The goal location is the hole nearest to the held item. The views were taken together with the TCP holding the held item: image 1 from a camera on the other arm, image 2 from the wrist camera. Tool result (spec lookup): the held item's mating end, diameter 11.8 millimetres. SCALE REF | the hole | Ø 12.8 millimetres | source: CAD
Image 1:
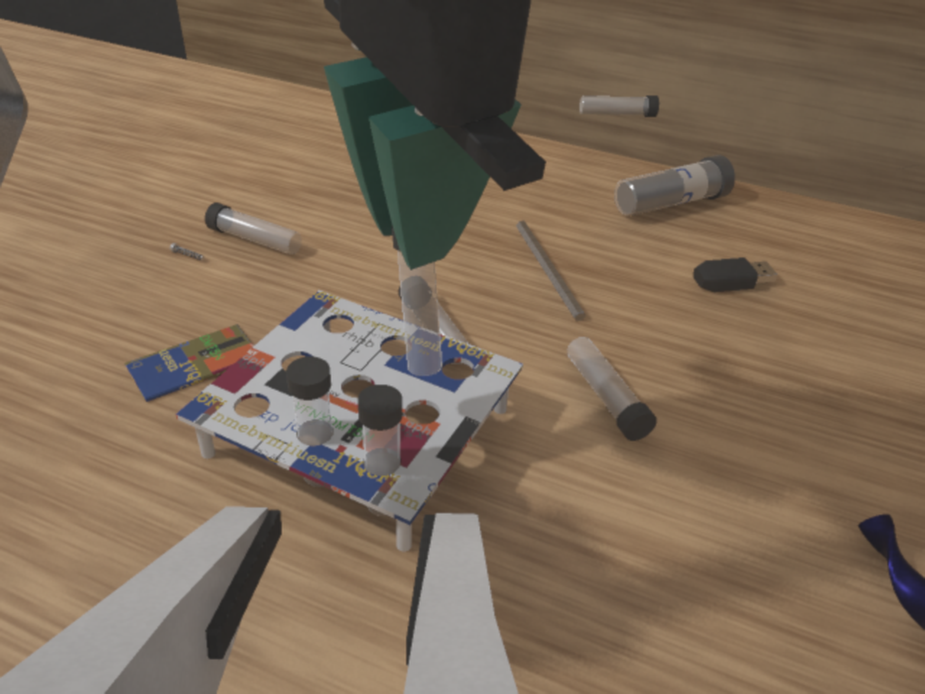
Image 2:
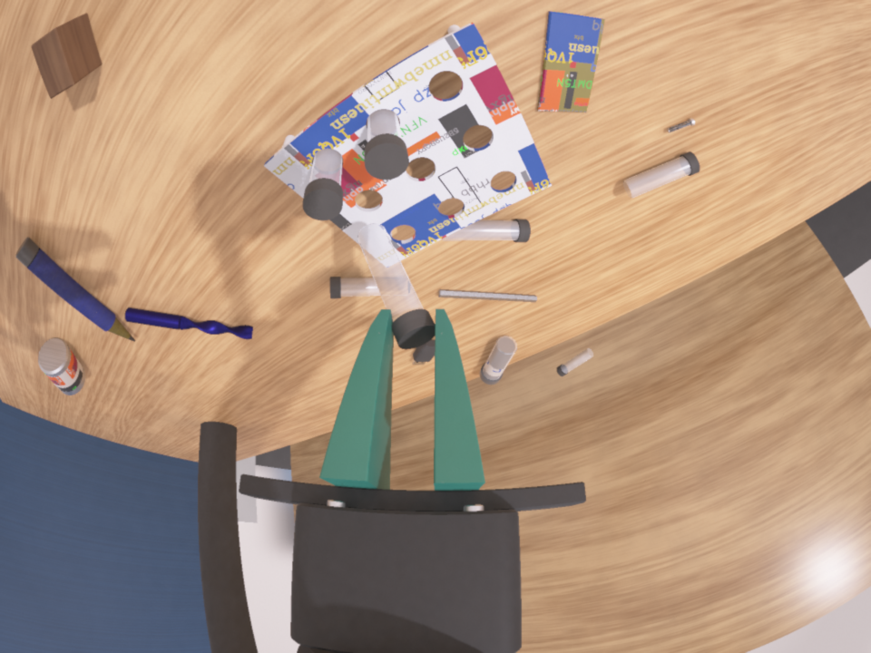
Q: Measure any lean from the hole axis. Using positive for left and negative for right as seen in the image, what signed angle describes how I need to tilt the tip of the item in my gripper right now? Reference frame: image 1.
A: 5°
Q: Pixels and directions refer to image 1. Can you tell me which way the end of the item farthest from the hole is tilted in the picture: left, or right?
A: Left
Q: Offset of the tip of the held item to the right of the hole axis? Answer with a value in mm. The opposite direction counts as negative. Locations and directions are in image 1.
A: 0.7
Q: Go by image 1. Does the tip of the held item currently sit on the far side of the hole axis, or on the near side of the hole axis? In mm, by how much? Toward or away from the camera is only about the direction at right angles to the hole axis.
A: Far side, 0.6 mm
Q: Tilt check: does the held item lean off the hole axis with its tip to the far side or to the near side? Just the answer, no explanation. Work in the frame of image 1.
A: Near side
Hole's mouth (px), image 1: (422, 411)
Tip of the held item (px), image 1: (425, 368)
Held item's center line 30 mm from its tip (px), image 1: (418, 287)
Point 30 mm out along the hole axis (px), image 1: (423, 347)
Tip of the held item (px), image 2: (370, 233)
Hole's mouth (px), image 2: (368, 201)
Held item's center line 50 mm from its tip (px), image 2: (416, 334)
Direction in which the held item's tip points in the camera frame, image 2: [-0.40, -0.81, 0.43]
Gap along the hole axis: 20.0 mm
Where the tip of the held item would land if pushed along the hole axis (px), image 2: (369, 202)
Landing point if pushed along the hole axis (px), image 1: (424, 410)
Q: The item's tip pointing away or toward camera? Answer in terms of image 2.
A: toward
